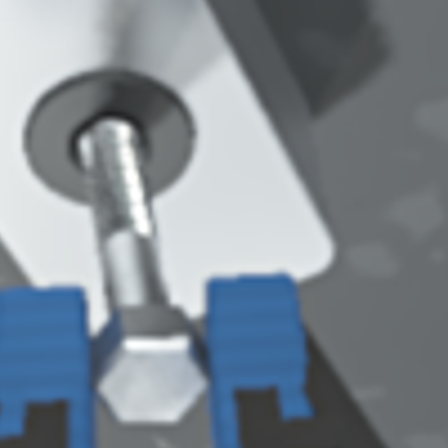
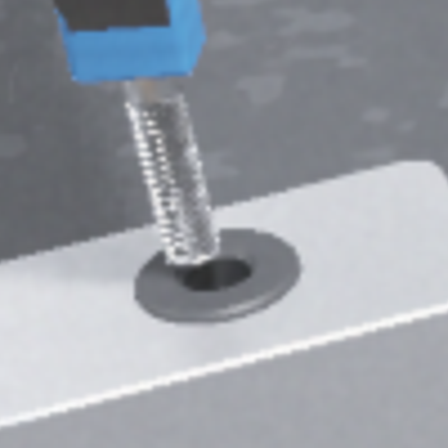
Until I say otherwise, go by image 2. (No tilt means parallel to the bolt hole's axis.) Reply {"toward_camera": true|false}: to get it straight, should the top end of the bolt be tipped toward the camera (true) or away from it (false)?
{"toward_camera": true}
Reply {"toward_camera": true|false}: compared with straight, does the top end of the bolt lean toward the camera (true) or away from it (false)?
{"toward_camera": false}
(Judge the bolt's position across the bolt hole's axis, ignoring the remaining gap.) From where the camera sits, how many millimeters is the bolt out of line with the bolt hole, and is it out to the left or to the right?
1.6 mm, to the left
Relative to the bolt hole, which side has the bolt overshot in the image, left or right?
Left
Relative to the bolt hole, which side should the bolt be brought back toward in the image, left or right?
Right
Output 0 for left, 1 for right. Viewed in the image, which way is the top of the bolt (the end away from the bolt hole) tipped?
0
